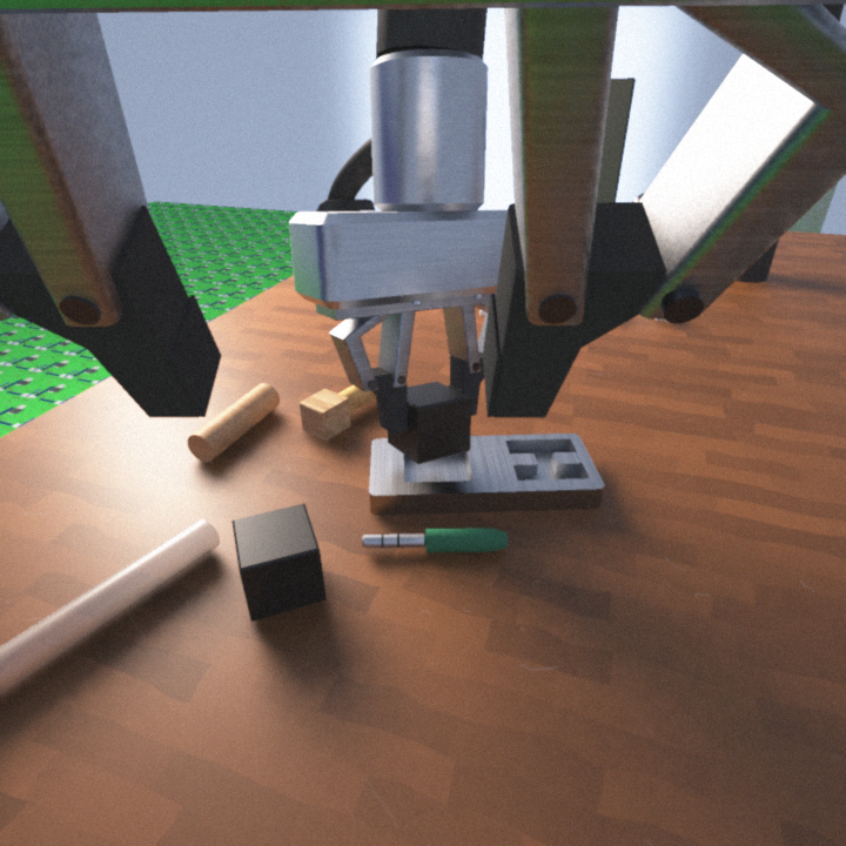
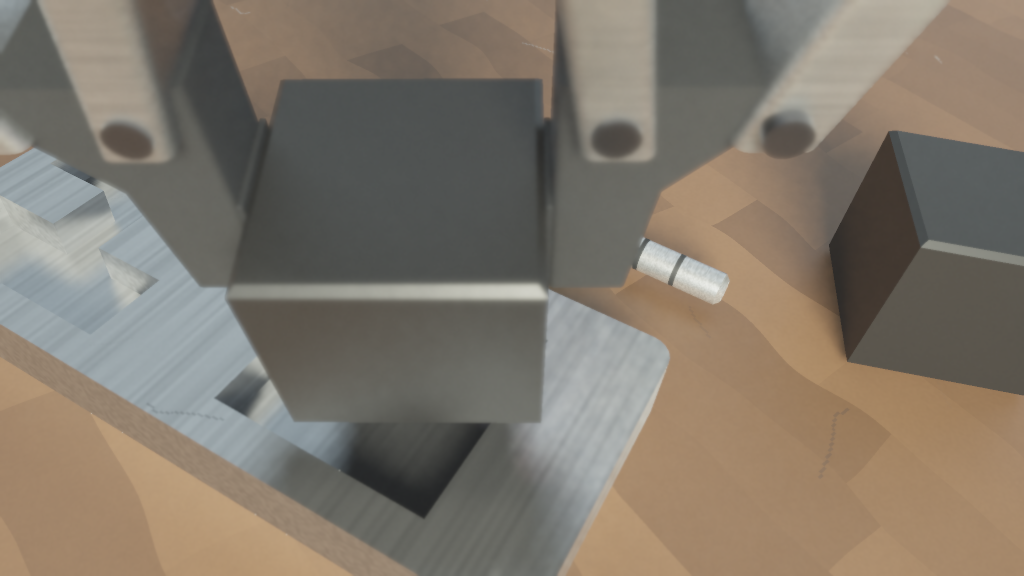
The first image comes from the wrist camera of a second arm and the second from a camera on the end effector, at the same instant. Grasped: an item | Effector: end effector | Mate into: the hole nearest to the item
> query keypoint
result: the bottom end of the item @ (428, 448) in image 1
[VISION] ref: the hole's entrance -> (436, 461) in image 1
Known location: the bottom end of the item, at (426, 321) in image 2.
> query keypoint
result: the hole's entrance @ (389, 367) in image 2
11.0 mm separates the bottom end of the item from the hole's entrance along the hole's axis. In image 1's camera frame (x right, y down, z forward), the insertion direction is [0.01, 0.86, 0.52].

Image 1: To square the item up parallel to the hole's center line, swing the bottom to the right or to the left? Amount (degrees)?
0°

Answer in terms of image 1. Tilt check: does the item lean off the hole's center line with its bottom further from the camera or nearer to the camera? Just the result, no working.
Nearer

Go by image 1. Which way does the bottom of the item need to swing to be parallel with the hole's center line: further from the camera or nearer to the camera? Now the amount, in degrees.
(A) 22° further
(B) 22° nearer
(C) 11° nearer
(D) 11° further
D

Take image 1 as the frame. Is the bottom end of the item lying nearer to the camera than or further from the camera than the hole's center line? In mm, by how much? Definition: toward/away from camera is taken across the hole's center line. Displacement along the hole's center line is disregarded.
Nearer, 3 mm

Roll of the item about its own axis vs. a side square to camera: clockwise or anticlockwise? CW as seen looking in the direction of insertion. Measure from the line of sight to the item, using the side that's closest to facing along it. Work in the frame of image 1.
Anticlockwise

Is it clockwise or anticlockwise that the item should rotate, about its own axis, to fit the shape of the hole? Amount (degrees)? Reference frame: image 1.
Clockwise, 29°

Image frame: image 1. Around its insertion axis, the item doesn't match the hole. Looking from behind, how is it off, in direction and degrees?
Counter-clockwise by 29°

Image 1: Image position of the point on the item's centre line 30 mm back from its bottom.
(428, 394)

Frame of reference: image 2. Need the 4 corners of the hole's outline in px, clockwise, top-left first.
(213, 398), (363, 252), (548, 340), (424, 519)

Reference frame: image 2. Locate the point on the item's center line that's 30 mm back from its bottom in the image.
(399, 176)

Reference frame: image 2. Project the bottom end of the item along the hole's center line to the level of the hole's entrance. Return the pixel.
(425, 368)

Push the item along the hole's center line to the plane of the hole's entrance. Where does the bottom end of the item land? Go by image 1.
(428, 464)
